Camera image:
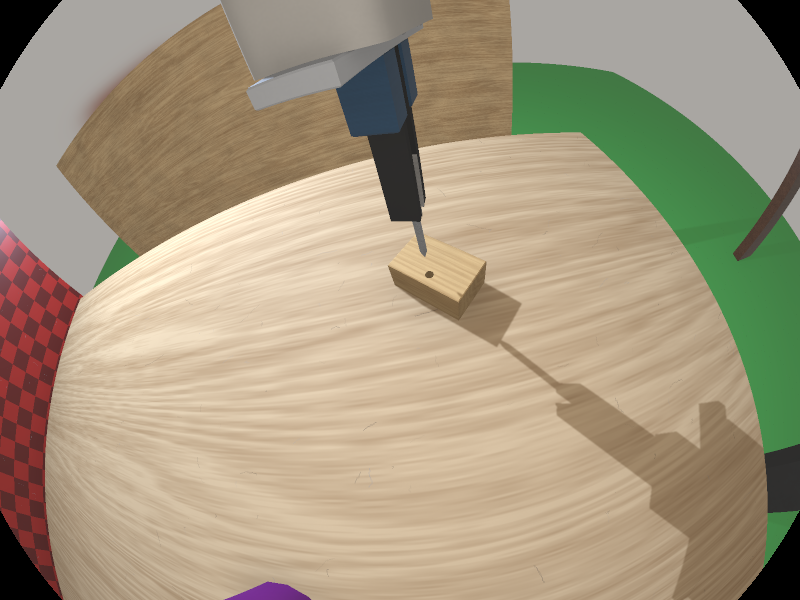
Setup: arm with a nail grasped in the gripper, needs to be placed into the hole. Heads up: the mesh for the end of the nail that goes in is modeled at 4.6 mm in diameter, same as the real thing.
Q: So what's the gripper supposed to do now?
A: Tilt the nail's rear end 5° farther from the camera, pivoting on its lower end. Move the nail 0.8 mm right. Then slide it straight in.

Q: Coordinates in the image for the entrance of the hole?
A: (429, 274)

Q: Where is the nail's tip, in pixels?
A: (424, 256)

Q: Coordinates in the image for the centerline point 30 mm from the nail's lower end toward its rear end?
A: (417, 226)

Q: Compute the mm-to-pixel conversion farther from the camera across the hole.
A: 1.2

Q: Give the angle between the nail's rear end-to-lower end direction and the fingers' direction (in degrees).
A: 5°

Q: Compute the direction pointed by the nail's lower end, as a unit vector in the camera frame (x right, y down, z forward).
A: [0.21, 0.43, 0.88]

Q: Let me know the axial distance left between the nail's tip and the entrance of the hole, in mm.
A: 19.8 mm

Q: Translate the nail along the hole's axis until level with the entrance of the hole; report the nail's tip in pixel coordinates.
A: (428, 274)
